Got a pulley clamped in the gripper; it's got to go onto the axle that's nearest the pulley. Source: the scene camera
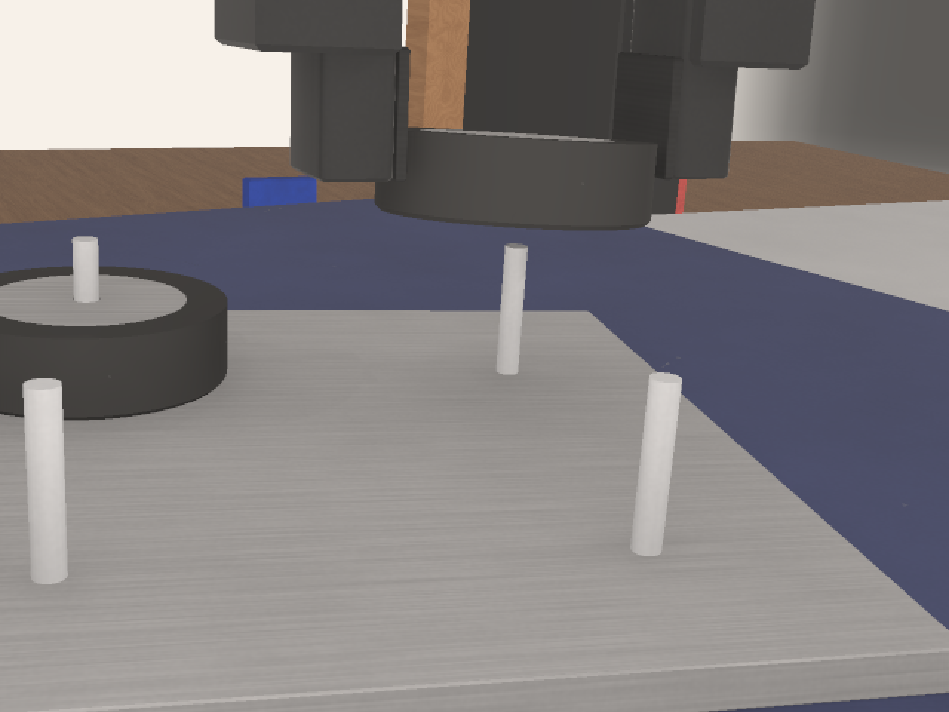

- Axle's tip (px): (516, 246)
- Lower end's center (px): (512, 215)
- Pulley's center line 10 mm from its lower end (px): (516, 156)
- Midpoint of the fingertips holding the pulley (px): (516, 173)
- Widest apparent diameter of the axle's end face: 23 px
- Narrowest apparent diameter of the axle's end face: 5 px
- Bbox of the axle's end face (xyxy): [505, 243, 527, 248]
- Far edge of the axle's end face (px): (516, 243)
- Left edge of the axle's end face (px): (505, 245)
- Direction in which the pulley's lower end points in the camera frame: [-0.06, 0.98, 0.19]
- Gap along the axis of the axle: 7.8 mm
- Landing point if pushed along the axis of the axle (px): (508, 260)
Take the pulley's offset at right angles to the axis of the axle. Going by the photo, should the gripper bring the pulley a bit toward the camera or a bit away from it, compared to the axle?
A bit away from the camera, 12.0 mm.
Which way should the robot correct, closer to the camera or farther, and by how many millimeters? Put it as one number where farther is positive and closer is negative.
+12.0 mm
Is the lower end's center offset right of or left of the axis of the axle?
Left
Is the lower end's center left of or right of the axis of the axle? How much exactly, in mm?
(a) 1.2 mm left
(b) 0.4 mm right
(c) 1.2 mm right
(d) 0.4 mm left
a
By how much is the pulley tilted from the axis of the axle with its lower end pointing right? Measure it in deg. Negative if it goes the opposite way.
1
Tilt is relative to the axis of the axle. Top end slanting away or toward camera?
away
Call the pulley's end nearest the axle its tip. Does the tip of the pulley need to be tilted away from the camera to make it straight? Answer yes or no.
yes
